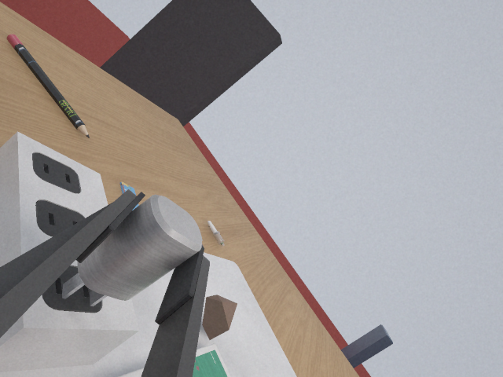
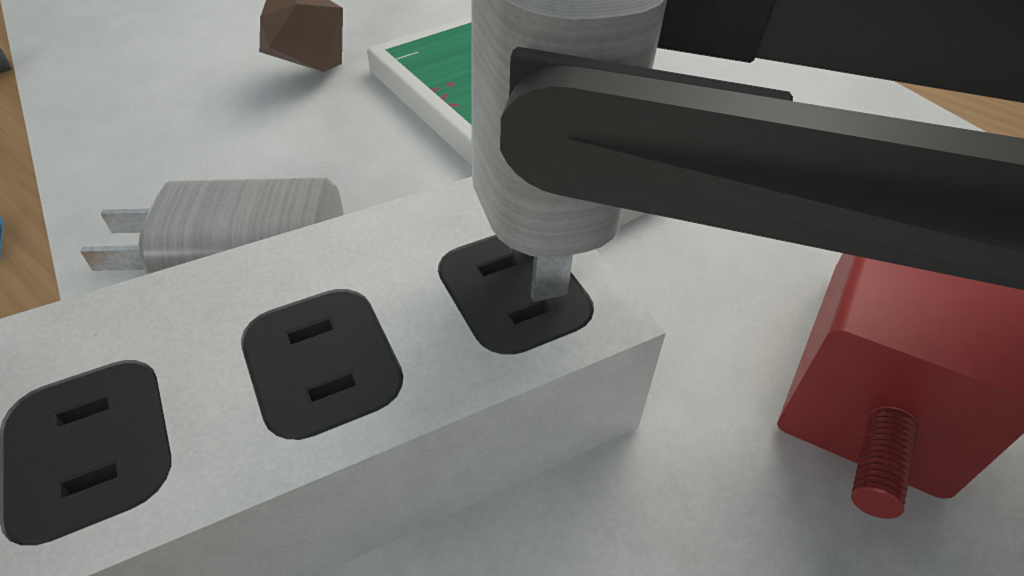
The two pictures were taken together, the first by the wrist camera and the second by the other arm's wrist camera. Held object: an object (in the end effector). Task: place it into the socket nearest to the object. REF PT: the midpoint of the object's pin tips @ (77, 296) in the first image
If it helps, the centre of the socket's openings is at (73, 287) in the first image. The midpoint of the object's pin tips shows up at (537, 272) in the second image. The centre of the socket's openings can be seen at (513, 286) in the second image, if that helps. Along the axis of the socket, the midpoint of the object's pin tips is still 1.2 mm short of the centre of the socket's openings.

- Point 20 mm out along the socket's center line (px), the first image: (107, 259)
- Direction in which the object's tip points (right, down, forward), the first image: [-0.80, 0.58, 0.17]
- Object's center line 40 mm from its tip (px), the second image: (556, 68)
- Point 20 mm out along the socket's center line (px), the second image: (515, 201)
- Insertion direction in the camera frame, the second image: [-0.01, 0.67, 0.74]
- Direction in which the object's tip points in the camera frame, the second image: [-0.04, 0.69, 0.73]
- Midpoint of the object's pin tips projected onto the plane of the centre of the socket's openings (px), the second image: (536, 276)
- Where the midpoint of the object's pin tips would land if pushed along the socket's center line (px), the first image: (75, 297)
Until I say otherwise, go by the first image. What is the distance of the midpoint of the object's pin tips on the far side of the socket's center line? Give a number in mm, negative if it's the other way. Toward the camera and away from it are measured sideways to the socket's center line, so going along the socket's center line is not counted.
-3
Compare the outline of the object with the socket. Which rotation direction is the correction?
Counterclockwise
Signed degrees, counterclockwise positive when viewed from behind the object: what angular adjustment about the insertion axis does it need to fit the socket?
+9.4
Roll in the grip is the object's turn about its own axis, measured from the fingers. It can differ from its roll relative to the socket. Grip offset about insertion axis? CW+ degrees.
-30.8°
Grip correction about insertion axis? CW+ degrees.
+30.8°
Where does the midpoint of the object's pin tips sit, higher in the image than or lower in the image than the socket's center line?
Lower
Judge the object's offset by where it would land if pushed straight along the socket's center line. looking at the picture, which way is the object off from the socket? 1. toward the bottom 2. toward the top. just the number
1
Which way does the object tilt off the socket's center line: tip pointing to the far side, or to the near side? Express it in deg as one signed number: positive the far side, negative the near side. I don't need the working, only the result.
1.0
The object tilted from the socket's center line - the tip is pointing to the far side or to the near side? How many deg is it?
Far side, 1.0°
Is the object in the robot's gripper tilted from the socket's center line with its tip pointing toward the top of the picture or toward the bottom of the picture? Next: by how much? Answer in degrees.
Up, 1.7°
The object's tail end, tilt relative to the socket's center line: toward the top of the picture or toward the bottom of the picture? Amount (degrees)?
Down, 1.7°
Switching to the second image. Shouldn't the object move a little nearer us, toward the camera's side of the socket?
Yes
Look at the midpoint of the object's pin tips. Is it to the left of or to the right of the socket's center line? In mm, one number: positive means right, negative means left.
4
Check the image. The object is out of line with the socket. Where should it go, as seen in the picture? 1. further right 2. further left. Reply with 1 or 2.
2
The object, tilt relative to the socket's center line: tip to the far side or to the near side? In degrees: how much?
Near side, 1.3°
